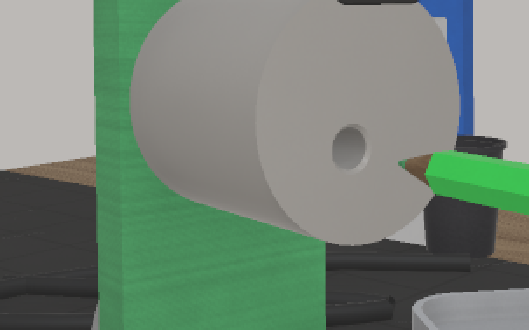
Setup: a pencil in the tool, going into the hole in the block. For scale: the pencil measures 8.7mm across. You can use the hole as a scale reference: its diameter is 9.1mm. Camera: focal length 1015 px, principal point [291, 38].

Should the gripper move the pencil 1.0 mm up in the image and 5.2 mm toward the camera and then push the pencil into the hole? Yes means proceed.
No. That move goes the wrong way. Move the pencil 1.0 mm up in the image and 5.2 mm away from the camera. Then guide it straight in.

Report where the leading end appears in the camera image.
[399, 163]

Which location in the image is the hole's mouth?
[351, 149]

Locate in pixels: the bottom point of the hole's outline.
[348, 170]

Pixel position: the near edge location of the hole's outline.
[335, 146]

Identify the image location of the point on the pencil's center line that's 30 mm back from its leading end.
[518, 187]

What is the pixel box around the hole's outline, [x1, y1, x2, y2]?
[335, 127, 368, 170]

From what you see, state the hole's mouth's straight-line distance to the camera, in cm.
21.7 cm

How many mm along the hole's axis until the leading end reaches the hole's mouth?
21.0 mm

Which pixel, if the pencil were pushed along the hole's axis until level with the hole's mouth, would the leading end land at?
[332, 150]

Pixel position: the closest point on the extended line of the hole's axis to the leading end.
[419, 161]
